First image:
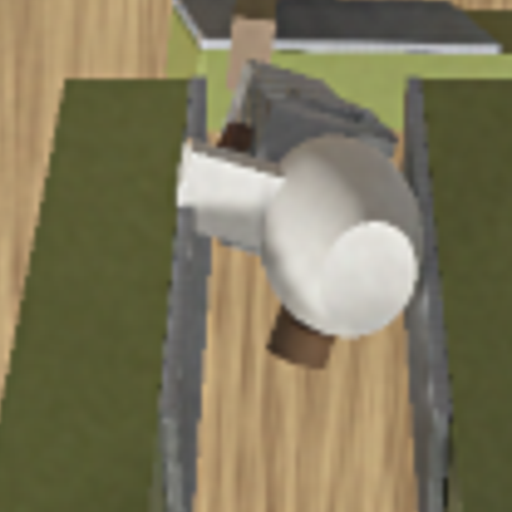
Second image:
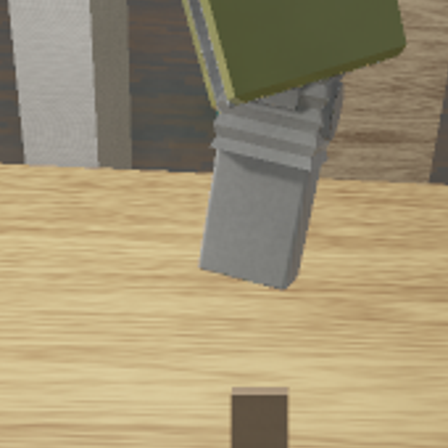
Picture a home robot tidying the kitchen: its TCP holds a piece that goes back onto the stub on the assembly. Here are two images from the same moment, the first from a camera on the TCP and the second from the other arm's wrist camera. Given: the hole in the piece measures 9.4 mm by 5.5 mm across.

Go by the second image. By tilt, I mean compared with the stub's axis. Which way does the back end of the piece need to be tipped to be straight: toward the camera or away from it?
The back end needs to be tipped away from the camera.
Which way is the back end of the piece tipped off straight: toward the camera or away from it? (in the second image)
The back end is tipped toward the camera.
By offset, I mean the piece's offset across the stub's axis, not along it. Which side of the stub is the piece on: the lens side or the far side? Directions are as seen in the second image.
the lens side
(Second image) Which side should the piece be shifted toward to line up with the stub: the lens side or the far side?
the far side
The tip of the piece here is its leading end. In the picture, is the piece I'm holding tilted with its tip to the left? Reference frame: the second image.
Yes
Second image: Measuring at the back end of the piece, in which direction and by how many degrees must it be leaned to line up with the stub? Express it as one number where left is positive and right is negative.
+10°
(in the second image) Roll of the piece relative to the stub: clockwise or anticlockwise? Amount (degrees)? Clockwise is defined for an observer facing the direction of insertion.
Clockwise, 13 degrees
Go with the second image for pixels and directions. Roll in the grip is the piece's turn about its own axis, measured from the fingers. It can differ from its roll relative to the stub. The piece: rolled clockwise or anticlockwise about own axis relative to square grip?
Clockwise
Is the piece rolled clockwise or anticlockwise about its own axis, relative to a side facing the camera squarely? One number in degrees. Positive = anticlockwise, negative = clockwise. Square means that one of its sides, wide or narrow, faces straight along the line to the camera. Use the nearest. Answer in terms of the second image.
-12
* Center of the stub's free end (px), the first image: [250, 55]
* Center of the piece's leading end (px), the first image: [268, 128]
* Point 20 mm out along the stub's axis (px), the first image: [244, 116]
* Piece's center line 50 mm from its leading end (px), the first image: [352, 253]
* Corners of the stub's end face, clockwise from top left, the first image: [233, 17], [275, 21], [267, 93], [225, 89]
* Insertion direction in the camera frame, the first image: [-0.02, -0.26, 0.96]
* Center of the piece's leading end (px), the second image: [248, 273]
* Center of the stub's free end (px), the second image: [260, 391]
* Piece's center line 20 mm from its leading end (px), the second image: [275, 128]
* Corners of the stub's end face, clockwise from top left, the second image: [232, 387], [288, 387], [289, 395], [231, 395]
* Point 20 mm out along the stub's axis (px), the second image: [261, 256]
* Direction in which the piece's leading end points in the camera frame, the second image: [-0.19, 0.88, 0.43]
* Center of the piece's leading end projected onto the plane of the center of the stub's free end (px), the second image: [248, 395]
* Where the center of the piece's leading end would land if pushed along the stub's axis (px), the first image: [271, 72]
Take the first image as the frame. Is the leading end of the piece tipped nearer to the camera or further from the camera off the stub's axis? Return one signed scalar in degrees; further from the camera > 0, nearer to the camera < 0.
10
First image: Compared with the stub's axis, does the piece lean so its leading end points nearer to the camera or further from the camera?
Further
